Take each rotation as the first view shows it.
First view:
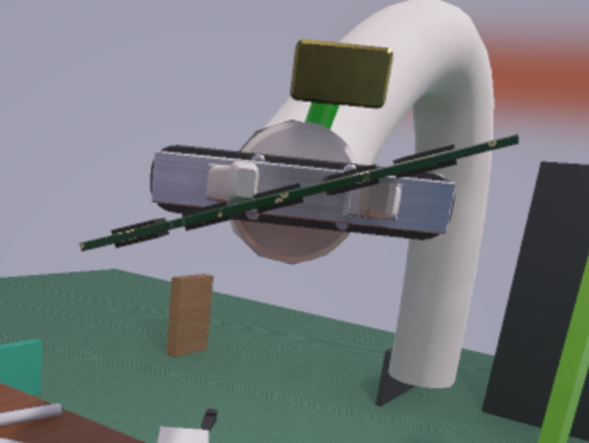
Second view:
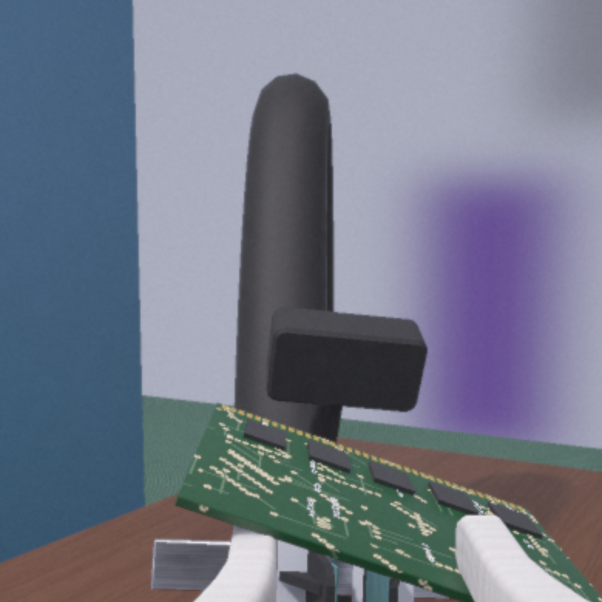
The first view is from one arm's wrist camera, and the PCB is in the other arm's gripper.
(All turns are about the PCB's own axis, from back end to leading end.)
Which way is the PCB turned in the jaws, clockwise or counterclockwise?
Counterclockwise
